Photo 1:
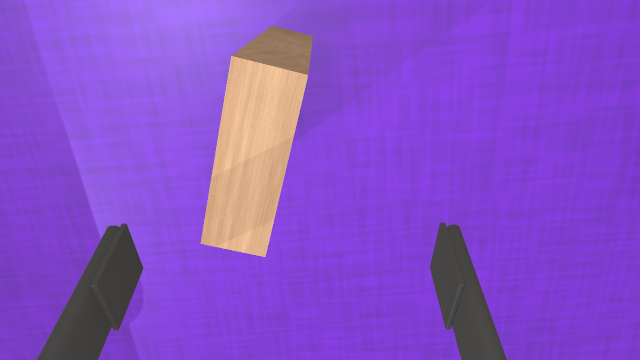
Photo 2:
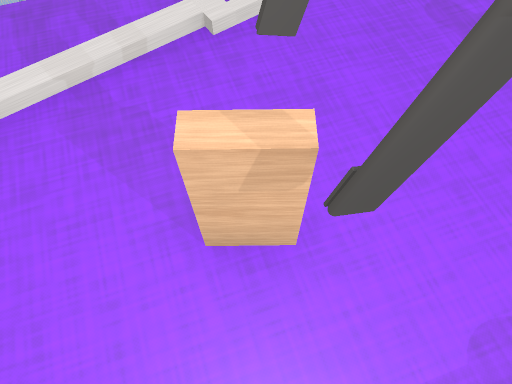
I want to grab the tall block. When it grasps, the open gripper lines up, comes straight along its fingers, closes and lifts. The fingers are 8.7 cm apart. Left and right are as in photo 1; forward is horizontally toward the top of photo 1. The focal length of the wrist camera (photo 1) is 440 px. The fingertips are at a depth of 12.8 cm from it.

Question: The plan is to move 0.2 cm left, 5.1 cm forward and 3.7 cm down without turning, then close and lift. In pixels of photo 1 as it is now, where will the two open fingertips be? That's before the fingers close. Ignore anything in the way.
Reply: [147, 50] and [416, 49]

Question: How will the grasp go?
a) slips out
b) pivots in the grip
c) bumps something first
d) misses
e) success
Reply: e

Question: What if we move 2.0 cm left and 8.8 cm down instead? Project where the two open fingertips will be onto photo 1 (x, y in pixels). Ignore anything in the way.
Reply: [164, 146] and [347, 146]

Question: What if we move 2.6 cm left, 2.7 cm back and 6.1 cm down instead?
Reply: [140, 225] and [336, 224]

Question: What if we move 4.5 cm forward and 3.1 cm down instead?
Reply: [149, 70] and [425, 70]

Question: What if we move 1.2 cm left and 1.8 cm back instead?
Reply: [106, 296] and [389, 295]

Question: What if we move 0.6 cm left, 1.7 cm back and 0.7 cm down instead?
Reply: [134, 278] and [404, 277]

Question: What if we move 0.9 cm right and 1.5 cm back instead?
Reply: [172, 287] and [457, 286]

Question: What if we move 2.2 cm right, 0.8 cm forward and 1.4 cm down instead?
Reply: [218, 201] and [495, 200]
